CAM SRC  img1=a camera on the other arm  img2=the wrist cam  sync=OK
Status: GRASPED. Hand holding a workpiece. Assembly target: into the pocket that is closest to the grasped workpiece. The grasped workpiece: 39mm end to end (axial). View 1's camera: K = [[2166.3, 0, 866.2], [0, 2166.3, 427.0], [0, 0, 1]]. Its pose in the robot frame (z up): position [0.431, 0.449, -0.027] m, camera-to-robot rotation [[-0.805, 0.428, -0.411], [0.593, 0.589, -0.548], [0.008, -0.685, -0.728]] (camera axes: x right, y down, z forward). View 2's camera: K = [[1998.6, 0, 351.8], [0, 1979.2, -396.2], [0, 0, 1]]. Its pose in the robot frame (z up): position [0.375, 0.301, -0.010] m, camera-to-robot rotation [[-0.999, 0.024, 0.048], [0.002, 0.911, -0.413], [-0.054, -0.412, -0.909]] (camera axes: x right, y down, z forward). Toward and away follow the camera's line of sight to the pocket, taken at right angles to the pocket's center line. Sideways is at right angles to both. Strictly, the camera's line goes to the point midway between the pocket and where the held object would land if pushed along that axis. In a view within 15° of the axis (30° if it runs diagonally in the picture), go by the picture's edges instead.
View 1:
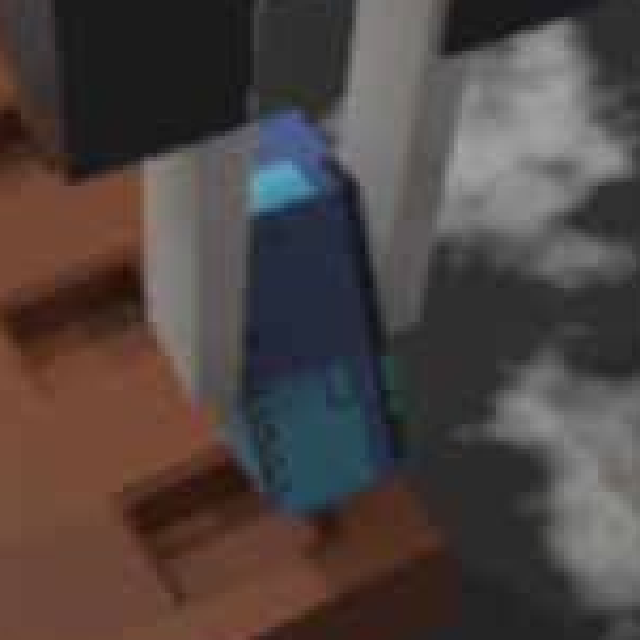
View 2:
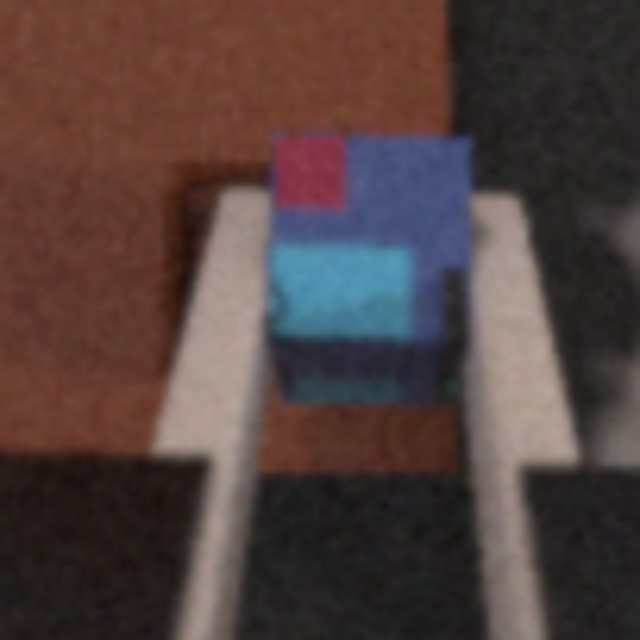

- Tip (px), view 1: [319, 458]
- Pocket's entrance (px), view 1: [225, 511]
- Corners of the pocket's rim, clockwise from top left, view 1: [121, 498], [262, 432], [330, 524], [186, 595]
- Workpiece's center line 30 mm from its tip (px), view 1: [270, 237]
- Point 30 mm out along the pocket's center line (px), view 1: [163, 315]
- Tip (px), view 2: [368, 317]
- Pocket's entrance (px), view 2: [264, 267]
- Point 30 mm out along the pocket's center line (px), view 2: [230, 228]
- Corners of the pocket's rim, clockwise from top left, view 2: [178, 176], [354, 174], [354, 361], [172, 362]
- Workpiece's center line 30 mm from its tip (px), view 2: [369, 256]
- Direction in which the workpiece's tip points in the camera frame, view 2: [0.00, 0.48, 0.88]
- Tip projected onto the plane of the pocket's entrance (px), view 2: [371, 323]
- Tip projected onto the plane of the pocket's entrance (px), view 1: [329, 499]
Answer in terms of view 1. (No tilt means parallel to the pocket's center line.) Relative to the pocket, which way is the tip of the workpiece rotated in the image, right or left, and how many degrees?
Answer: Left, 2 degrees
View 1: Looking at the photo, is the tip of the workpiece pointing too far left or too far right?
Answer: It's pointing too far left.
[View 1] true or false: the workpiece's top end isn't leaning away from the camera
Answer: false
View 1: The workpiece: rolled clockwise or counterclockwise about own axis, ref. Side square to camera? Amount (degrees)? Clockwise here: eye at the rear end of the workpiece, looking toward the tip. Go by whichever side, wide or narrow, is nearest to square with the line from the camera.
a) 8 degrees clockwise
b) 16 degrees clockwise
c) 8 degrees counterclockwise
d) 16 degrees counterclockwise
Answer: d
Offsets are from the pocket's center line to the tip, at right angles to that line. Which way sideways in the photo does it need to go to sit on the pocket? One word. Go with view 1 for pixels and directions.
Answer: left
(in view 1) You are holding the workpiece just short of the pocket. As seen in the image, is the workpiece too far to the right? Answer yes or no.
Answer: Yes
